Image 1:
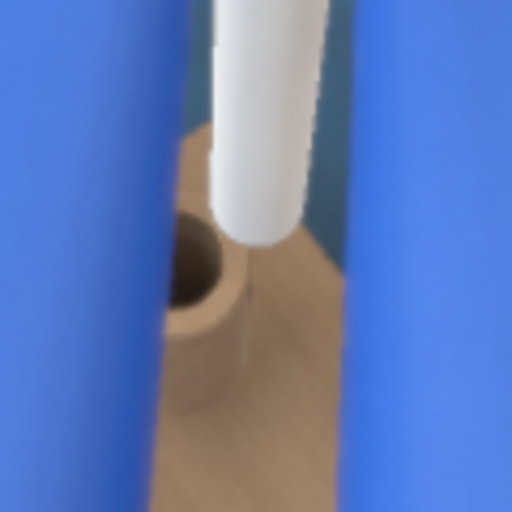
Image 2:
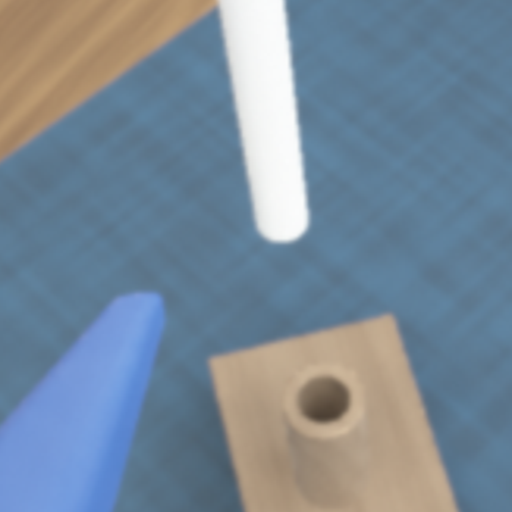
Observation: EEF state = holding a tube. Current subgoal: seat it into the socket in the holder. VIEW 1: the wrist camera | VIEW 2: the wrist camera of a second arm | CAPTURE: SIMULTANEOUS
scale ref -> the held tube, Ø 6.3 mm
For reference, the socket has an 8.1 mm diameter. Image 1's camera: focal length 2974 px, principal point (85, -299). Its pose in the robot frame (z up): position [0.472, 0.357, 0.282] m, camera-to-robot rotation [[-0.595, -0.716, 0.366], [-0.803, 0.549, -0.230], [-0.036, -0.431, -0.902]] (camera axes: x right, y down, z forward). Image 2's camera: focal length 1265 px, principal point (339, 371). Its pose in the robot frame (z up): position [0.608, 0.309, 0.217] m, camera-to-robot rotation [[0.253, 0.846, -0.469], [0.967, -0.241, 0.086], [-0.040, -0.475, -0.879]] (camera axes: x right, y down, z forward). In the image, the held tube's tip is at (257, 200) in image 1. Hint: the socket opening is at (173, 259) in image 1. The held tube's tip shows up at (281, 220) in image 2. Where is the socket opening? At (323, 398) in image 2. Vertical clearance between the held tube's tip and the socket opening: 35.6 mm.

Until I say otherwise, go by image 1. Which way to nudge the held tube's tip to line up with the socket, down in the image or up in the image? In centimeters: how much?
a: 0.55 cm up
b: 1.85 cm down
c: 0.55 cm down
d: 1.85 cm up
a

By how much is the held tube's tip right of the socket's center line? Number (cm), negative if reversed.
+0.60

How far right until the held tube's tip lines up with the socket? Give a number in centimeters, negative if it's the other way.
-0.60
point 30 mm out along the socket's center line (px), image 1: (169, 147)
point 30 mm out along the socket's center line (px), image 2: (311, 292)
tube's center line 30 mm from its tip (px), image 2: (258, 55)
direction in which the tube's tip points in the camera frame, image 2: [0.04, 0.48, 0.88]
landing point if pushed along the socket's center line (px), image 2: (300, 356)
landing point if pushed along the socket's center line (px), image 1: (250, 327)
